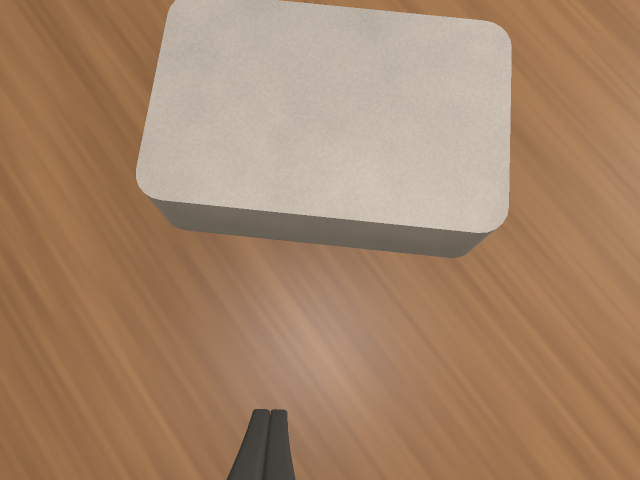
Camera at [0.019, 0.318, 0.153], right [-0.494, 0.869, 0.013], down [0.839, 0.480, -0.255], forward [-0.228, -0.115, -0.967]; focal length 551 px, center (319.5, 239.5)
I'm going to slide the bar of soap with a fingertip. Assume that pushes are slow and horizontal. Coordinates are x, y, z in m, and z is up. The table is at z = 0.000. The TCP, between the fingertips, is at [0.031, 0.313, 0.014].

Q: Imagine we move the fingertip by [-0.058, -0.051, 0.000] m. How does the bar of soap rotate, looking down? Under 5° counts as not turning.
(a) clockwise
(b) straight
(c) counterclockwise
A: a

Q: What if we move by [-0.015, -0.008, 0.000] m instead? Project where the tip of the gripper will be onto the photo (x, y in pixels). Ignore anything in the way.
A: [274, 347]
